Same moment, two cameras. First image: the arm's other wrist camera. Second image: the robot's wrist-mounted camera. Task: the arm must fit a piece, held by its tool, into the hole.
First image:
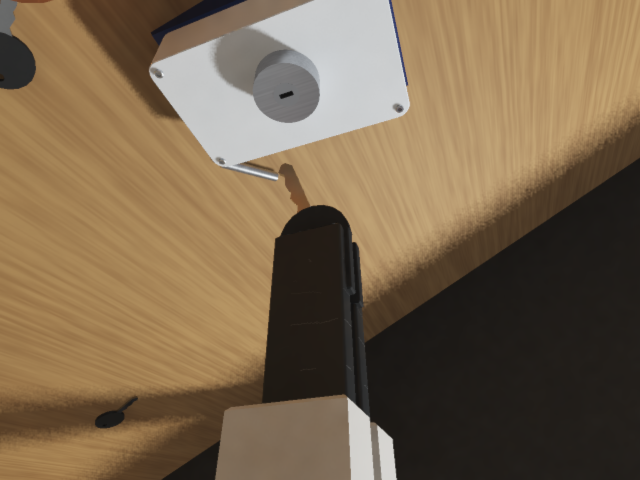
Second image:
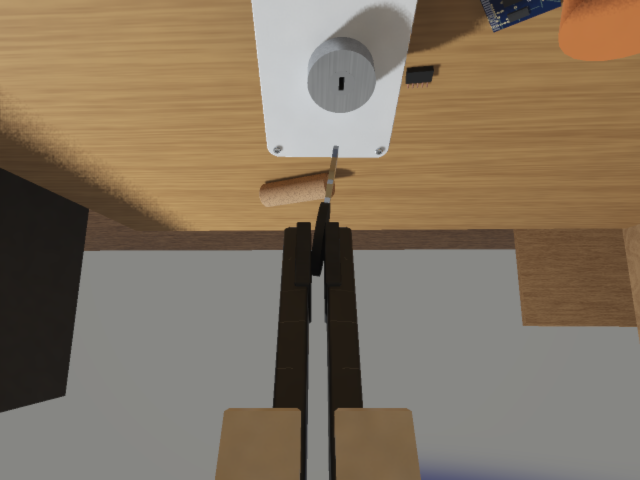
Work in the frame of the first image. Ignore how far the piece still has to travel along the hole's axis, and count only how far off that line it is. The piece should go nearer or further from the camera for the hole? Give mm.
Nearer, 3 mm.
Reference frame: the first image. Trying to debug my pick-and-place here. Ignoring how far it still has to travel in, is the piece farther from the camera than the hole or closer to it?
Farther
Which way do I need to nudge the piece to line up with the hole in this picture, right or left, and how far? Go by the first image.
Left, 1 mm
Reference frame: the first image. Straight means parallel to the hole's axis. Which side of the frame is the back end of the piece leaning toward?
Right
